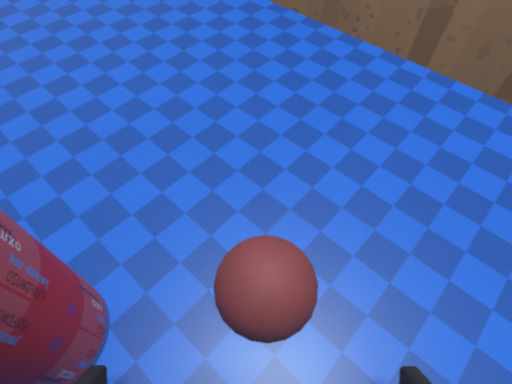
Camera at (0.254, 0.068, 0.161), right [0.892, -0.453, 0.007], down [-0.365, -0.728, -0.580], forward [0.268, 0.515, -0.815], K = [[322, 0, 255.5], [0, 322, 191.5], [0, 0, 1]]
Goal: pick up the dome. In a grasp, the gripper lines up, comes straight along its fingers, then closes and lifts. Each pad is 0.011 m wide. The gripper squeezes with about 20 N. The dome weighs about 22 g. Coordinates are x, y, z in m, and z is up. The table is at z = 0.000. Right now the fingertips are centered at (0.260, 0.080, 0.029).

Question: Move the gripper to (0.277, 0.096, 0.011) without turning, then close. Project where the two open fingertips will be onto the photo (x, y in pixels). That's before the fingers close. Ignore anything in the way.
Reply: (153, 323) and (388, 324)

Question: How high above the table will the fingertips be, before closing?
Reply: 0.011 m

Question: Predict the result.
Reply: A finger catches its edge, and pushes it aside.
